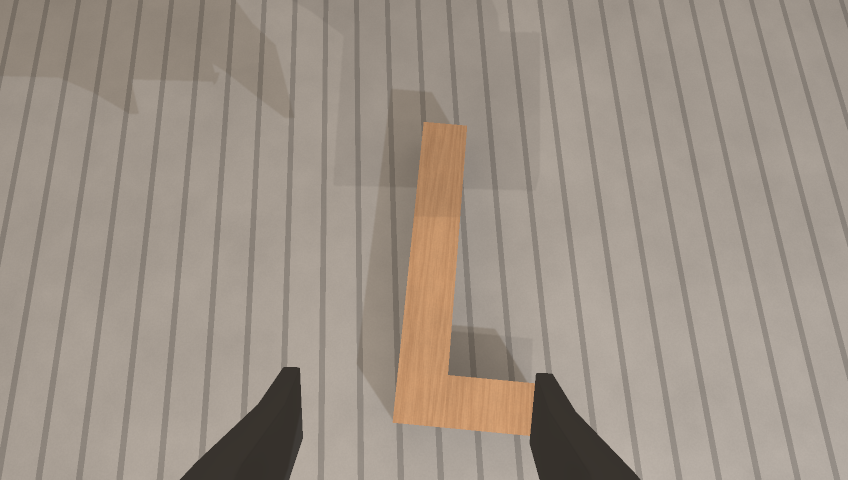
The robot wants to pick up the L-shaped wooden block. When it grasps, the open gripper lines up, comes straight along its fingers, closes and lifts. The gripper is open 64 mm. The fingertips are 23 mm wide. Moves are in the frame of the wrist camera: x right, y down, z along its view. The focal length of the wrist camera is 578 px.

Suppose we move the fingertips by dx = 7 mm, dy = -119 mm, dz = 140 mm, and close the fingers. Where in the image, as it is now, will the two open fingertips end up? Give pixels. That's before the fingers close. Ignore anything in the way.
[371, 97] and [495, 100]

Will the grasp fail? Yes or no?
Yes

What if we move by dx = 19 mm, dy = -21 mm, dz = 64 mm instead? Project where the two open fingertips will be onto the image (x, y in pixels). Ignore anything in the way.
[385, 303] and [550, 307]

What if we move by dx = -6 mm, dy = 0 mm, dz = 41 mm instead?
[309, 370] and [493, 374]

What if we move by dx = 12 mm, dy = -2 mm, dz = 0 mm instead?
[345, 395] and [576, 401]
